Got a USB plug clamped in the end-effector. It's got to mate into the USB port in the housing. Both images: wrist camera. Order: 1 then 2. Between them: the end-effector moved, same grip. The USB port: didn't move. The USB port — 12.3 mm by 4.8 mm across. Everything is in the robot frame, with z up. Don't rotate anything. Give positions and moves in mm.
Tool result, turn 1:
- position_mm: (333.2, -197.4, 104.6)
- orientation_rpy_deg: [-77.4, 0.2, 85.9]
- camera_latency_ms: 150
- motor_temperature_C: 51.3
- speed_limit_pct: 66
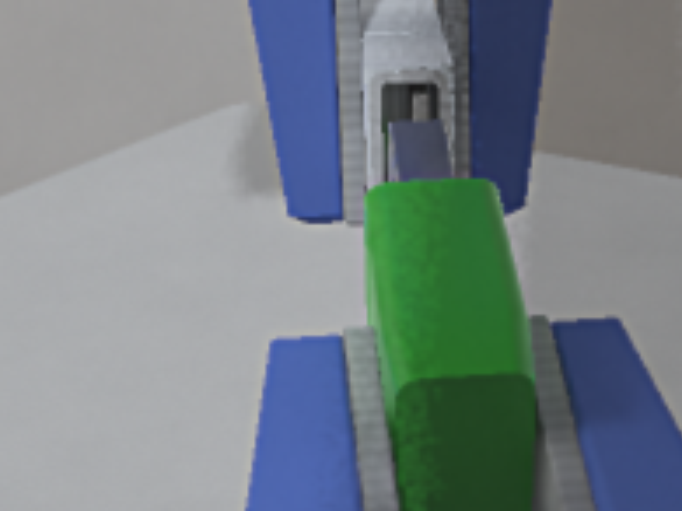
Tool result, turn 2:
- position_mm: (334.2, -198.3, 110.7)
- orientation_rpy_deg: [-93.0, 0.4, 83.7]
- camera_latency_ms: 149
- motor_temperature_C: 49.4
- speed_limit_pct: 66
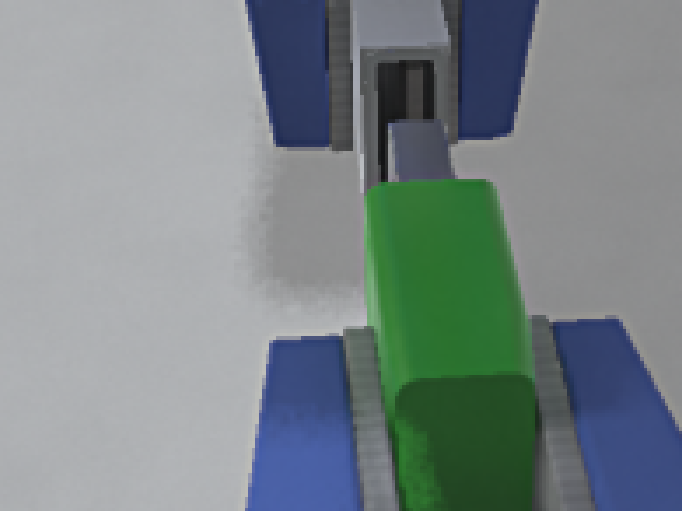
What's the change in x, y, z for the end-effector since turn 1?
(1.0, -0.9, 6.1)

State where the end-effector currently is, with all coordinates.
(334.2, -198.3, 110.7)

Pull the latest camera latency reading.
149 ms
